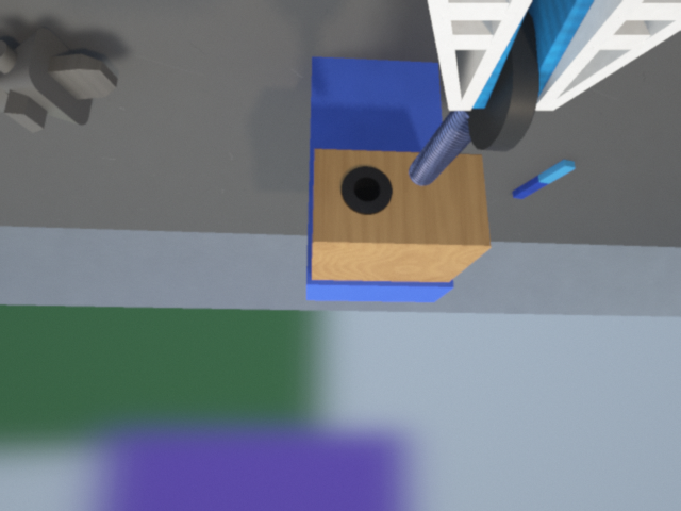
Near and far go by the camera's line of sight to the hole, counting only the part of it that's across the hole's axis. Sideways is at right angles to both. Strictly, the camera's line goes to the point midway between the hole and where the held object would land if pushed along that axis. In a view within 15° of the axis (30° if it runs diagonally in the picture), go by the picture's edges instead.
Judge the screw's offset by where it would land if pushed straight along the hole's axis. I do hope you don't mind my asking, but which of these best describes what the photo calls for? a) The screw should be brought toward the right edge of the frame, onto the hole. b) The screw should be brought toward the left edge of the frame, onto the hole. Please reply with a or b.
b
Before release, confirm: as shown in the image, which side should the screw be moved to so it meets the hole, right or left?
Left
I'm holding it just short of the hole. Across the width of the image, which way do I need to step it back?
To the left.
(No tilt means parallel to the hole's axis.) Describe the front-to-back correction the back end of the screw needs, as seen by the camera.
Leaning away from the camera
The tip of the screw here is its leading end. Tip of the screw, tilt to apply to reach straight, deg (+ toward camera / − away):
3.8°
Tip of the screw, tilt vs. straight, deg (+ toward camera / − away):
-3.8°
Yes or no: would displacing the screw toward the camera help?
No
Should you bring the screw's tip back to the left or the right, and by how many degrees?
The right, 6.0°
